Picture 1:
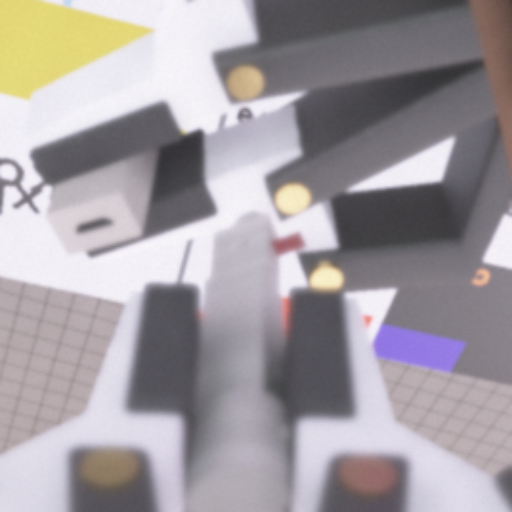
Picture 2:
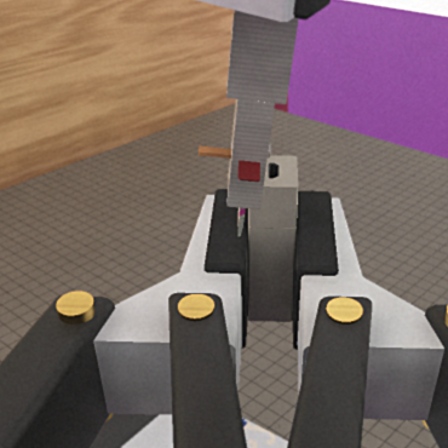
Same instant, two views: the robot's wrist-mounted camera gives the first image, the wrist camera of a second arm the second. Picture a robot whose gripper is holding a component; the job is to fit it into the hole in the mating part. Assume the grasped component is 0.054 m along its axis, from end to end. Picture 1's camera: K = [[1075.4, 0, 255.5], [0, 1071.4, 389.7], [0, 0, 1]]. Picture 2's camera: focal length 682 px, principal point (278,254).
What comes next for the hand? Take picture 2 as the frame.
Swing the component's rear end 5.9 degrees to the left and 4.7 degrees away from the viewer, pivoting on its tip. Twist it 2.7 degrees clockwise, as seen from its rear end. Move the component 5 mm to the right and 20 mm away from the viewer. Then push it straight in.
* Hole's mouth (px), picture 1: (93,225)
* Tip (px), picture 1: (247,213)
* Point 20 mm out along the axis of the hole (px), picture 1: (67,323)
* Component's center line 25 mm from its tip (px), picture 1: (243,320)
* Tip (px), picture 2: (239,231)
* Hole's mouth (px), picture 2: (273,170)
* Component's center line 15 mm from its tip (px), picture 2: (252,119)
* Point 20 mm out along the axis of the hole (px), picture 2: (276,33)
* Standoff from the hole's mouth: 1 mm
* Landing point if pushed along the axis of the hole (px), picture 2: (239,238)
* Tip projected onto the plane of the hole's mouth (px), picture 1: (247,208)
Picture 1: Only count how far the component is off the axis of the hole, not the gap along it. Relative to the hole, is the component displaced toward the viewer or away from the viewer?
Toward the viewer
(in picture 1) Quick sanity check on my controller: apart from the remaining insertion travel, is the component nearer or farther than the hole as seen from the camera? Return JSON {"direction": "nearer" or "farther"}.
{"direction": "nearer"}
